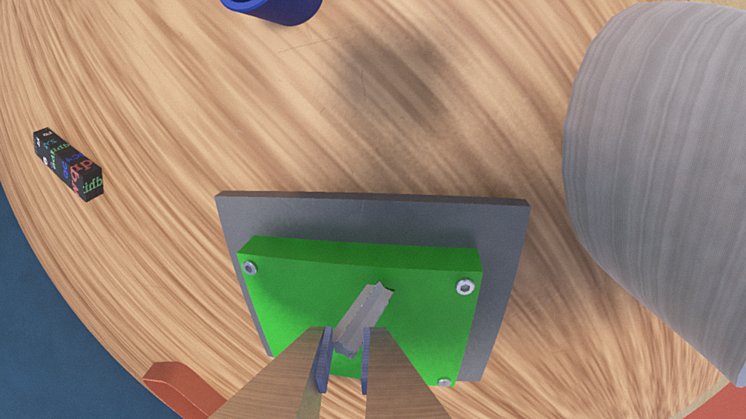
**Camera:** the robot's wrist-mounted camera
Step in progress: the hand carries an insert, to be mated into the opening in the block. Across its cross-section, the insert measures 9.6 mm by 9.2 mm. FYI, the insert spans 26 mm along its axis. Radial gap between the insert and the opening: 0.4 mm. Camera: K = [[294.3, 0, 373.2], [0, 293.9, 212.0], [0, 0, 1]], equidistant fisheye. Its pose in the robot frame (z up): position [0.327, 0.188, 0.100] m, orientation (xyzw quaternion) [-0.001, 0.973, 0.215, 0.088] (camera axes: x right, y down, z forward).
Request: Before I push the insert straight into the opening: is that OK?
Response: No. Swing the insert's back end 15° right and 10° toward the camera, pivoting on its tip. Shift the insert 0.004 m away from the camera. Then guide it straight in.

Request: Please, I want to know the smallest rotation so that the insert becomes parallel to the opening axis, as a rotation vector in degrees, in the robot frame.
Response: [7, -17, 0]

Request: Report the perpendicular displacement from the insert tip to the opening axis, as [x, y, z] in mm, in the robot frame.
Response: [1.0, 4.1, 0.0]

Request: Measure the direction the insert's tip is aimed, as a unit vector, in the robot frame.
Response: [-0.30, -0.12, -0.95]

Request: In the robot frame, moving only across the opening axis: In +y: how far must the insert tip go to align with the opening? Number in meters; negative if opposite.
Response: 0.004
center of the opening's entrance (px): (379, 292)
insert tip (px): (380, 290)
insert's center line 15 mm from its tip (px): (358, 323)
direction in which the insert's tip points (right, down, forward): [0.45, -0.49, 0.75]
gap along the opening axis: 0.004 m
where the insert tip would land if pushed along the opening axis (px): (382, 283)
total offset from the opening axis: 0.004 m
